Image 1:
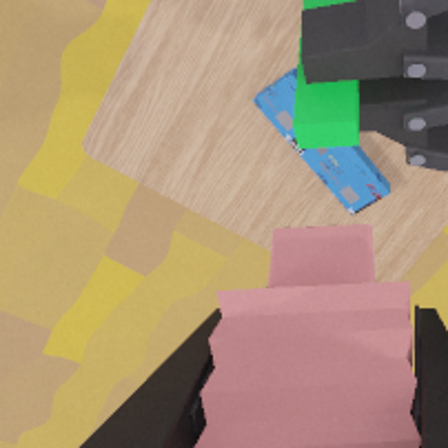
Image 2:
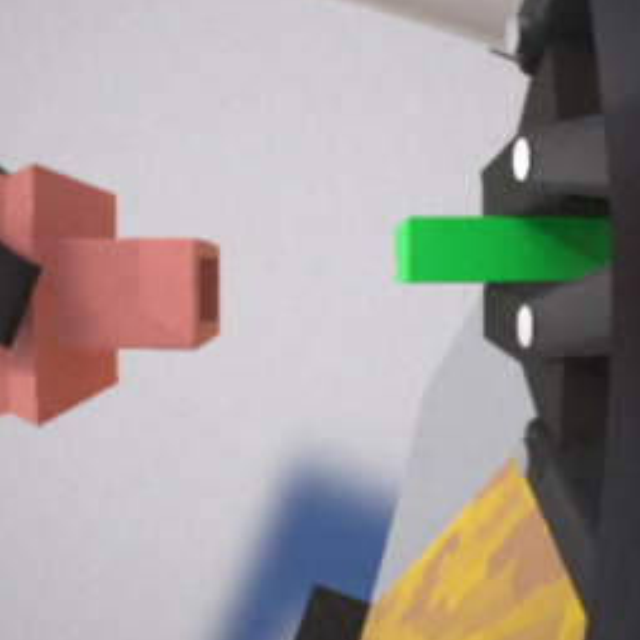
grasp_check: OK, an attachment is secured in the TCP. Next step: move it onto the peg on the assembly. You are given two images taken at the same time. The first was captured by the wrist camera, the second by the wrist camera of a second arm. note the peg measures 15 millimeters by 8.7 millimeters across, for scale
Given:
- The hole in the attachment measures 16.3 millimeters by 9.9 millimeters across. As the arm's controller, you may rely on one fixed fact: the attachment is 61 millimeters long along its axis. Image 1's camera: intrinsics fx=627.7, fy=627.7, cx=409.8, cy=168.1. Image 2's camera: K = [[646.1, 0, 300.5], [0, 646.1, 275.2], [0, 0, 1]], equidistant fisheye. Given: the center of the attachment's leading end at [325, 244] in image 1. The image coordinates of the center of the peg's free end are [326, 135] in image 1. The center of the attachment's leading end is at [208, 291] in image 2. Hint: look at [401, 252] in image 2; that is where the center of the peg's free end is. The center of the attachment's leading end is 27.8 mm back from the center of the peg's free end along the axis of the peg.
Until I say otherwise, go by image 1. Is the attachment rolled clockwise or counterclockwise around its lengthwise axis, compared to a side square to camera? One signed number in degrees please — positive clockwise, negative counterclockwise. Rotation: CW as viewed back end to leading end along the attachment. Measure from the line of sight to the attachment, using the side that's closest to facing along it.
-6.6
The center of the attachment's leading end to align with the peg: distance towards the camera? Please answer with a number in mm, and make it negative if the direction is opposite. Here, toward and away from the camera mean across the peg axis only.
5
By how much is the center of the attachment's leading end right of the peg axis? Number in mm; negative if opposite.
1
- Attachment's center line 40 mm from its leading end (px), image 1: [320, 430]
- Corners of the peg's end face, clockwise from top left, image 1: [292, 125], [356, 121], [359, 145], [298, 149]
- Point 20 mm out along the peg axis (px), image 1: [324, 201]
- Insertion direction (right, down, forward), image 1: [-0.06, -0.77, 0.64]
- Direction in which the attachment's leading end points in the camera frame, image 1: [-0.06, -0.77, 0.64]
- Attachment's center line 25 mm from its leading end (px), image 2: [49, 291]
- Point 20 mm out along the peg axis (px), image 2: [262, 253]
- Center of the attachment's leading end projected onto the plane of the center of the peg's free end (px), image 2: [401, 290]
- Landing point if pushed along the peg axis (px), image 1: [328, 150]
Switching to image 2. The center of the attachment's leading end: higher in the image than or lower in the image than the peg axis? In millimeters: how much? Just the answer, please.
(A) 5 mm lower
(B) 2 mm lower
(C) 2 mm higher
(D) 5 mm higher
A
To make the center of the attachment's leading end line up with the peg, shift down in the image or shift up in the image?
Up
